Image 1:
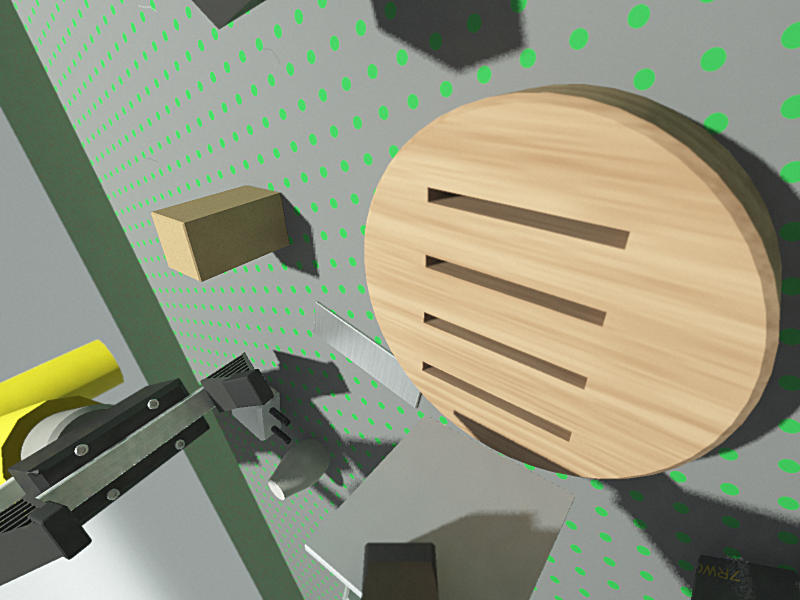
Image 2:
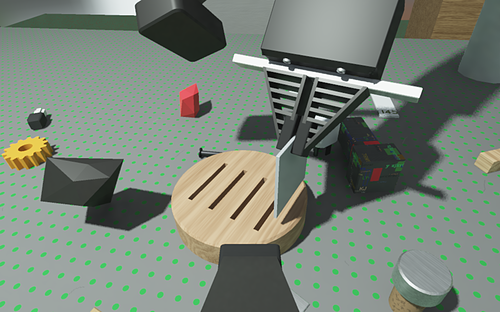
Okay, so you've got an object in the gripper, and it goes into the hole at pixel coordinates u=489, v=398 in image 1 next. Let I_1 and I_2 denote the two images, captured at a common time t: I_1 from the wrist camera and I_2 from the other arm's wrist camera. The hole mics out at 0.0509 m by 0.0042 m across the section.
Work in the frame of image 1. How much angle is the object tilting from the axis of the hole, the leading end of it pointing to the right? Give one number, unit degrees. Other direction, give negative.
-1

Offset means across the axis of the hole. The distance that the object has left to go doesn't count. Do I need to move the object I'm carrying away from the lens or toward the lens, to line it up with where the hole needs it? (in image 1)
I need to move it toward the lens.
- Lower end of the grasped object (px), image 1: (493, 453)
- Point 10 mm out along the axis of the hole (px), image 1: (473, 417)
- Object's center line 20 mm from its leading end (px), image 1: (459, 502)
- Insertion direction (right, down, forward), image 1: [0.61, -0.42, 0.68]
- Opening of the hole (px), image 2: (272, 206)
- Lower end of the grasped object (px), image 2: (290, 196)
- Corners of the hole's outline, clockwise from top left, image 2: (284, 185), (289, 186), (258, 231), (253, 228)
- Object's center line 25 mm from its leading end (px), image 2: (292, 170)
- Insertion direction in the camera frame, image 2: [0.03, 0.79, 0.62]
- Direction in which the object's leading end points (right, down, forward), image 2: [0.02, 0.80, 0.61]
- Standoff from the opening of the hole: 9.6 mm
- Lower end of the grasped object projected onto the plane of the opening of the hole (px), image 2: (289, 205)
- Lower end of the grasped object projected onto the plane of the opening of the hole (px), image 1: (507, 433)

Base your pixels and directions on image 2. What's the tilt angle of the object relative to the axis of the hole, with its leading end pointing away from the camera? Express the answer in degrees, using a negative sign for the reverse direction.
-1

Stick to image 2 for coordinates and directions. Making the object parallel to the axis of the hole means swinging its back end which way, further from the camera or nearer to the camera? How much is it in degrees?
1 degree nearer
